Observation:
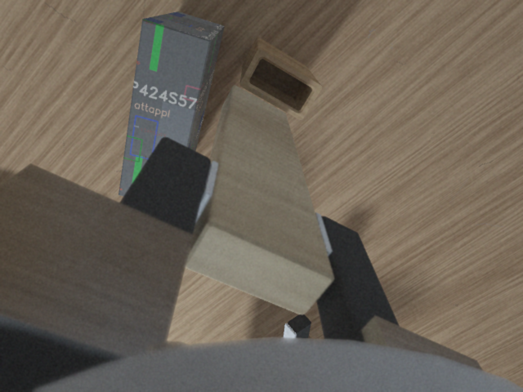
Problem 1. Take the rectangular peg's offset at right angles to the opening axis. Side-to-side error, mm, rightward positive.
-12.0 mm

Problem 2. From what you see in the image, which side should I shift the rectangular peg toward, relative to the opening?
The right

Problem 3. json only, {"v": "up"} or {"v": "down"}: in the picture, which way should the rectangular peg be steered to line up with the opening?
{"v": "up"}
